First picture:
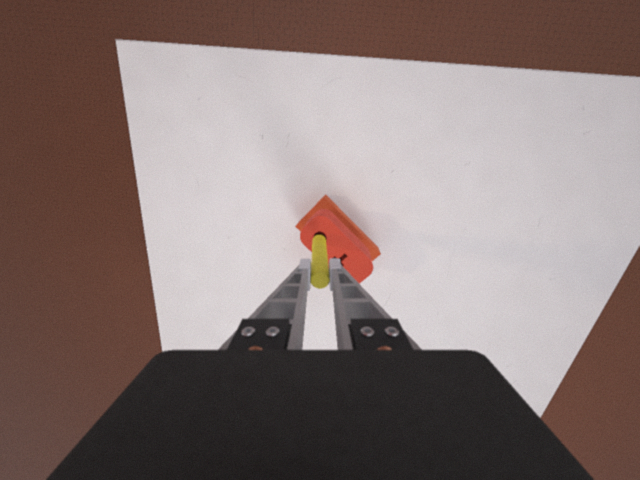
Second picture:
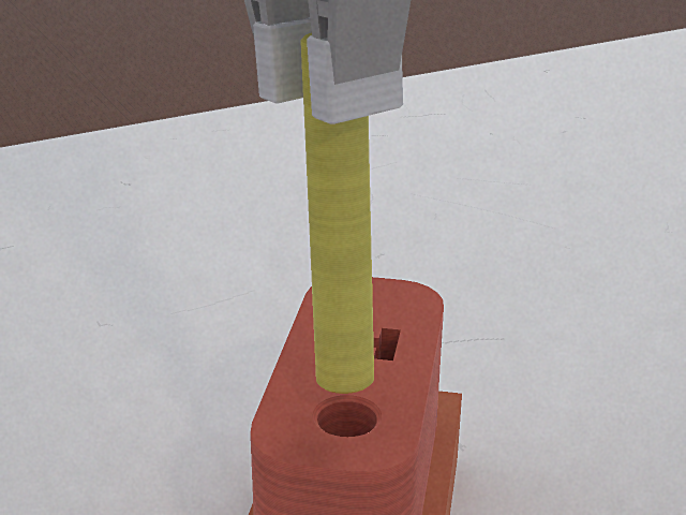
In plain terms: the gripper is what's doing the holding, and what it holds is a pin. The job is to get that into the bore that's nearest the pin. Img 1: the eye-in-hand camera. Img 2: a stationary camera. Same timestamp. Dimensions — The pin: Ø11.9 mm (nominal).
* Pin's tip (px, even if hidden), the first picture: (319, 240)
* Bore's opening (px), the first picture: (319, 238)
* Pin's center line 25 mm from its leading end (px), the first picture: (319, 251)
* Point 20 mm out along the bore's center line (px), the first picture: (317, 245)
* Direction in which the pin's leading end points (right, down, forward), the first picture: [-0.01, -0.34, 0.94]
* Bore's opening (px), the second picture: (347, 415)
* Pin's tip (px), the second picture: (345, 381)
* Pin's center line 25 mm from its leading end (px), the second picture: (341, 267)
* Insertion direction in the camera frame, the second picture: [0.00, 0.88, 0.48]
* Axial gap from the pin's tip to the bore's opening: 8 mm
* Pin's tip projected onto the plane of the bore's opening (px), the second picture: (344, 414)
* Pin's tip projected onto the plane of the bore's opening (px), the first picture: (320, 238)
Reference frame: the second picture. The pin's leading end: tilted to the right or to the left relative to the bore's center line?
Right
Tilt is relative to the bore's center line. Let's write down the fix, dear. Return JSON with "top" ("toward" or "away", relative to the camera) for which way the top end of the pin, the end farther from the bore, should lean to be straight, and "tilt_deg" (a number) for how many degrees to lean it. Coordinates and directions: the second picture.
{"top": "toward", "tilt_deg": 7}
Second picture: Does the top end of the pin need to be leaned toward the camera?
Yes
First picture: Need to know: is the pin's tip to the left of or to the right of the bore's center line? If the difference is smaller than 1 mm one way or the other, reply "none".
none
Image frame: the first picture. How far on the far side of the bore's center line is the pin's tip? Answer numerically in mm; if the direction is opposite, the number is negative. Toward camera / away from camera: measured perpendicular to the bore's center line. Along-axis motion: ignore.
0
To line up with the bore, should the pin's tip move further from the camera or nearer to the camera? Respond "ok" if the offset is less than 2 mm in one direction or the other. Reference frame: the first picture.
ok
